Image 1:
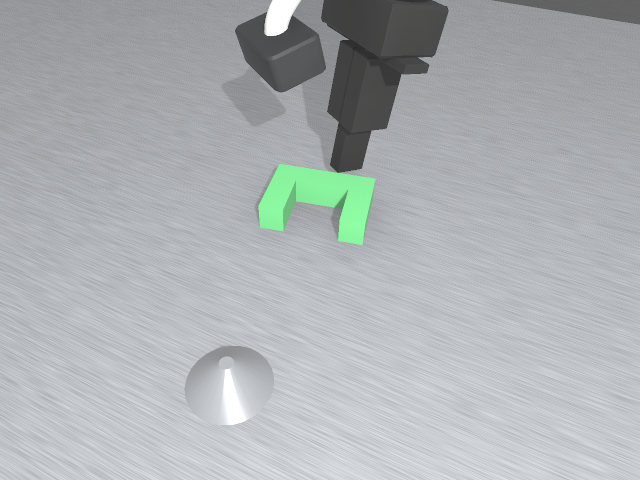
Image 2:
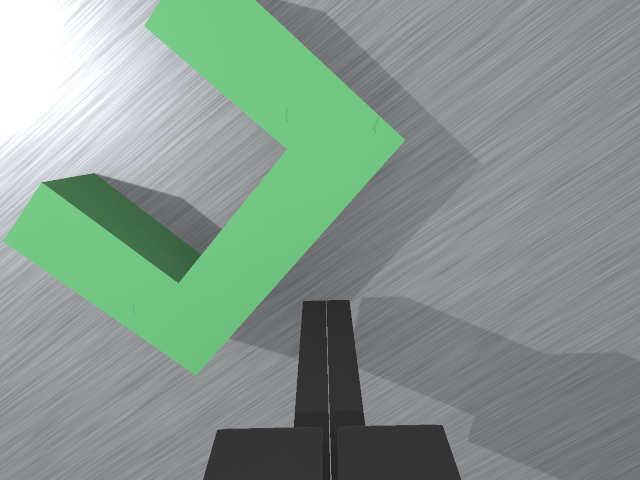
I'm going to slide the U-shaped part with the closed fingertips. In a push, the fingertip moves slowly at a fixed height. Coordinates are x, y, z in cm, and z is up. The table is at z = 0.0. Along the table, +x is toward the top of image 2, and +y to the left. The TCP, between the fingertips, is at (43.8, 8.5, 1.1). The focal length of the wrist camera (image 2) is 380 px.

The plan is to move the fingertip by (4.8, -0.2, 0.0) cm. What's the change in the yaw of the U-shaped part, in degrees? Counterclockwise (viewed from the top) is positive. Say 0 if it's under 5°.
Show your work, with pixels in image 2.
The push goes from (327, 335) to (338, 150).
In image 2, it goes mostly up.
The center of mass is at (225, 199).
The push's line passes right of the center of mass.
Pushing up, right of the center of mass, turns it counterclockwise.
Answer: 20
